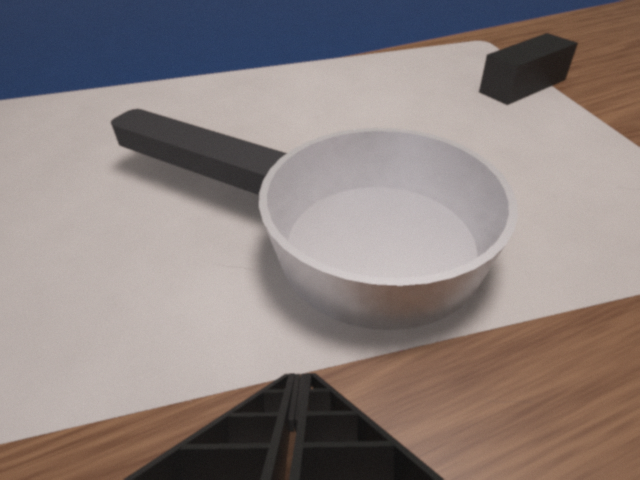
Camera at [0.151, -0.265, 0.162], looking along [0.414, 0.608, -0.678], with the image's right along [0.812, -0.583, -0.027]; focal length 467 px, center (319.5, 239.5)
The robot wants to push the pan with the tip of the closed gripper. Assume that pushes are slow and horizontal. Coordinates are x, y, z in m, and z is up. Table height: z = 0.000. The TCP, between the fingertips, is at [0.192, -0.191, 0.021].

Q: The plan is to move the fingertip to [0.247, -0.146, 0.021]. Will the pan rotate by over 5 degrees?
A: No

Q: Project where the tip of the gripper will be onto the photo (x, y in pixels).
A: [347, 239]

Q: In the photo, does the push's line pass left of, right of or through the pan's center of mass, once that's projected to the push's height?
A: Through it
